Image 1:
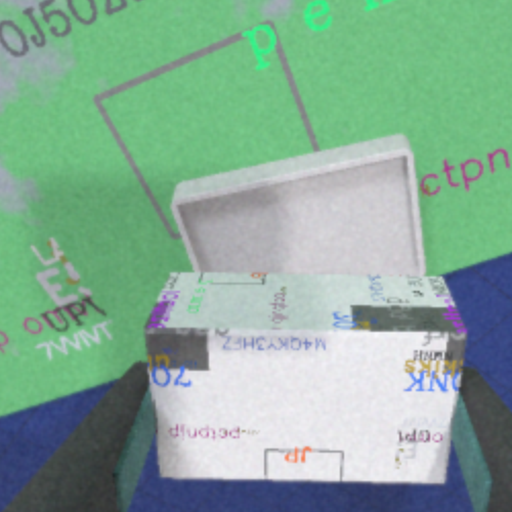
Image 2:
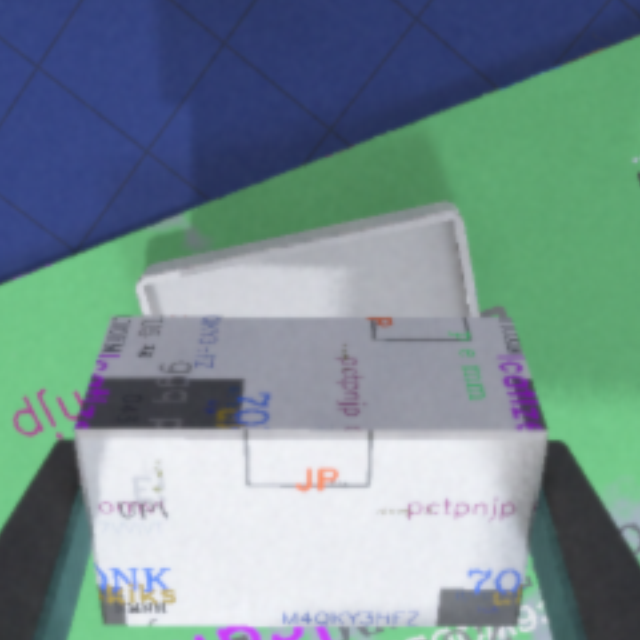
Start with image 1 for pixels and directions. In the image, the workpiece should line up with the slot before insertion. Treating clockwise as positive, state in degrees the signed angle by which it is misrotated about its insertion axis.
+13°
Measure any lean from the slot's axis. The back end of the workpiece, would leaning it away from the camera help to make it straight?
Yes
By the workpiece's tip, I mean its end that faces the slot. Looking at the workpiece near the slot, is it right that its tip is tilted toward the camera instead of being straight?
No
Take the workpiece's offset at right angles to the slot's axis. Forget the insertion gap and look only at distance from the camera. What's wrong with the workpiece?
Too far from the camera.
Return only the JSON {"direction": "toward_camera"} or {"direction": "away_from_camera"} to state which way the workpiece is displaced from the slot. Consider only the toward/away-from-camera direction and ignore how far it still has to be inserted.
{"direction": "away_from_camera"}
